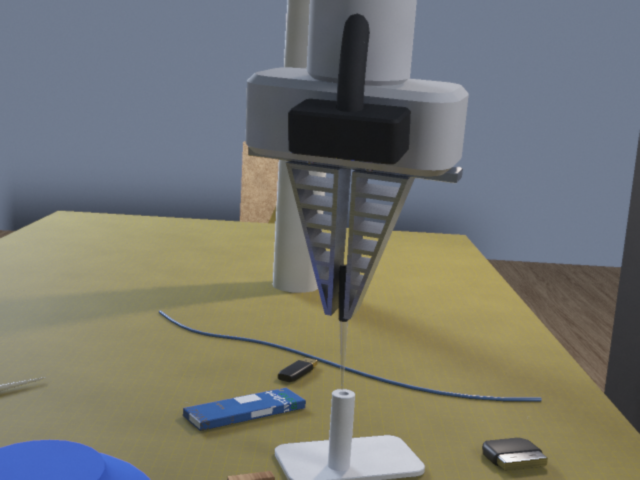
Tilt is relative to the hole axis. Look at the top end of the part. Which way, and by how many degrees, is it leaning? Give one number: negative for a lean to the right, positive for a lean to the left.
+3°

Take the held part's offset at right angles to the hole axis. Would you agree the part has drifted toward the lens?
Yes

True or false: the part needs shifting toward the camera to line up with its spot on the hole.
False

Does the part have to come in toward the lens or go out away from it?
out

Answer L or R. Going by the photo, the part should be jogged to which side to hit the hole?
R
